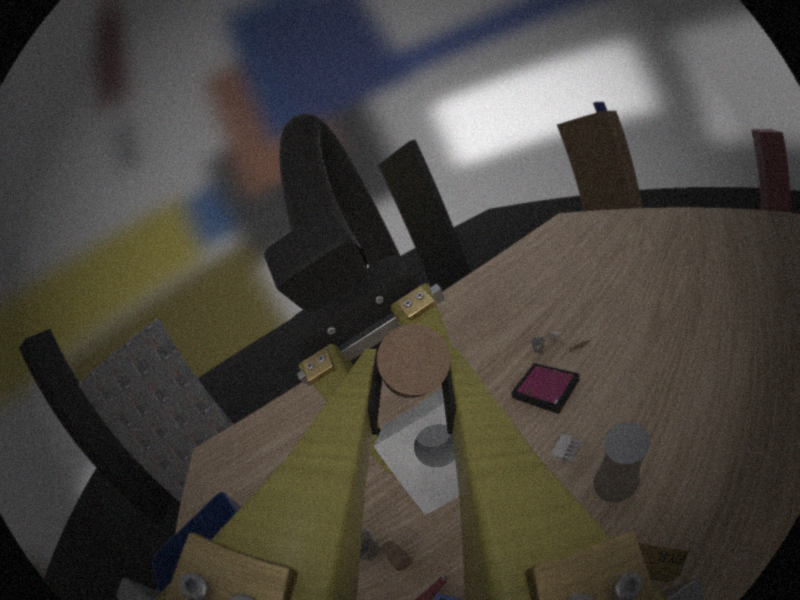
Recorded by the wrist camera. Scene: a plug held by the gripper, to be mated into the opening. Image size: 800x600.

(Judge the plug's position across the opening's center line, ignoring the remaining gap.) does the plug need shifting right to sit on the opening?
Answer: yes

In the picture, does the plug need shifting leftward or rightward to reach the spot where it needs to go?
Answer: It needs shifting rightward.

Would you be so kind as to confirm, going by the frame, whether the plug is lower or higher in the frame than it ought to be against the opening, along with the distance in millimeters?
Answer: Higher, 28.8 mm

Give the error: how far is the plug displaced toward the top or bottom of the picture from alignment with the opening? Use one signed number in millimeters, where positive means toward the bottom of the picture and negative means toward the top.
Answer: -28.8 mm

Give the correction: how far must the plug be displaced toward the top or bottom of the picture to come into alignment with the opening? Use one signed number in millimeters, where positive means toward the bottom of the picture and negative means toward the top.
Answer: +28.8 mm

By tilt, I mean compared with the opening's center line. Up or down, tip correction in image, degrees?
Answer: Up 12.3°

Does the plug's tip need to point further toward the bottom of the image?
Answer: No

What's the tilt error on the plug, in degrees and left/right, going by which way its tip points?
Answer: 4.1° left

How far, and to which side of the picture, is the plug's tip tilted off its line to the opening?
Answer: 4.1° to the left
